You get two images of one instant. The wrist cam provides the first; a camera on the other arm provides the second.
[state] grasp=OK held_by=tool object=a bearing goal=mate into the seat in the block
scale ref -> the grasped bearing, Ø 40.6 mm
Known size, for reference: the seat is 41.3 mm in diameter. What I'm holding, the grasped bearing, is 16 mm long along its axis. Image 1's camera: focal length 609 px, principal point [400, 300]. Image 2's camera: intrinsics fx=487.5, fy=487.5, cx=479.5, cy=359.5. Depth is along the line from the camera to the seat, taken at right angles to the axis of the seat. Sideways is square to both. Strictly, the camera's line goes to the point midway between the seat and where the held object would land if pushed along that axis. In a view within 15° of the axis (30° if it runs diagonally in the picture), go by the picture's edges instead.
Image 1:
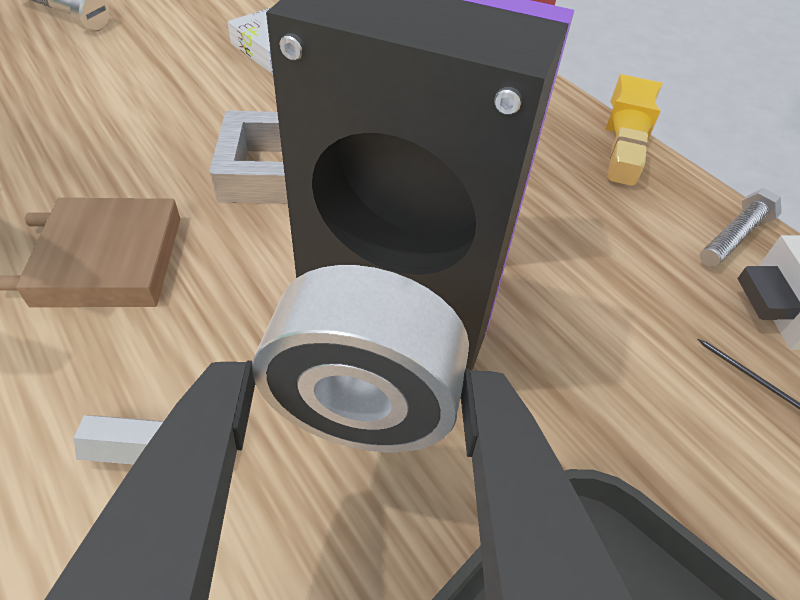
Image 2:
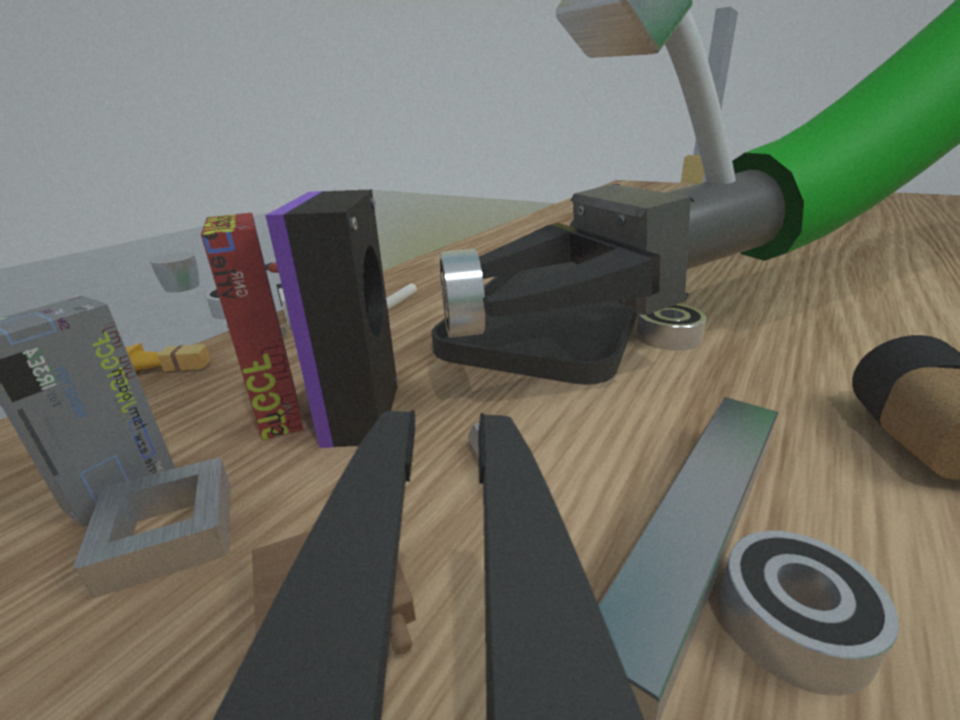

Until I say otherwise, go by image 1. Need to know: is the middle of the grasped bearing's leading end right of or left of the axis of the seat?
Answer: Right
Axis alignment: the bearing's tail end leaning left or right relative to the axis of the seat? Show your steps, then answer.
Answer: Leading end at [372, 334]
10 mm back along its center line: [360, 373]
If it were straight, that would be at [353, 371]
The difference has a component of 6.8 px right
At about 5.02 px/mm, that's 6.8 / 5.02 = 1.4 mm
Its tail end leans asin(1.4 / 10) = 8° that way, so its leading end points left
Final answer: Right
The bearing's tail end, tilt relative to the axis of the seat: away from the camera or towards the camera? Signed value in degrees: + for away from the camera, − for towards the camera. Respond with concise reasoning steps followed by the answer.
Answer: Leading end at [372, 334]
10 mm back along its center line: [360, 373]
If it were straight, that would be at [353, 371]
The difference has a component of 1.4 px towards the camera
At about 2.55 px/mm, that's 1.4 / 2.55 = 0.5 mm
Its tail end leans asin(0.5 / 10) = 3° that way, so its leading end points away from the camera
Final answer: -3
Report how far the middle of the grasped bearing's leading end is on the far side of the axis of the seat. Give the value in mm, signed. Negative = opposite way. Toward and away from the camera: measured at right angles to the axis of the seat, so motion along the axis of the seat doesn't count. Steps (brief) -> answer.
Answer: Image 1: leading end at [372, 334], seat at [391, 210]
Image 2: leading end at [444, 295], seat at [374, 291]
Let g be the gap along the axis, d the offset away from image 1's camera, and s the offset to the right in image 1
s ≈ 9.6 mm
In image 1 it looks 24.2 mm out along the axis: 0.71 g + 0.71 d - 0.03 s = 24.2
In image 2 it looks 3.0 mm across the axis (down is positive): 1.0 d - 0.03 s = 3.0
Solving: g = 31.2 mm, d = 3.3 mm
Final answer: +3.3
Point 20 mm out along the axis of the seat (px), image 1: [357, 267]
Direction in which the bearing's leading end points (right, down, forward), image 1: [0.21, -0.73, 0.65]
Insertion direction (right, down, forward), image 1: [0.35, -0.70, 0.62]
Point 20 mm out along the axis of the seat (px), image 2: [417, 290]
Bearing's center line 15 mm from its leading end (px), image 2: [475, 292]
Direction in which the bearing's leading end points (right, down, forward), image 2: [-0.98, 0.12, -0.13]
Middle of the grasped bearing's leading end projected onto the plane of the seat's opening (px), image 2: [378, 298]
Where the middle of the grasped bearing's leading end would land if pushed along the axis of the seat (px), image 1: [421, 238]
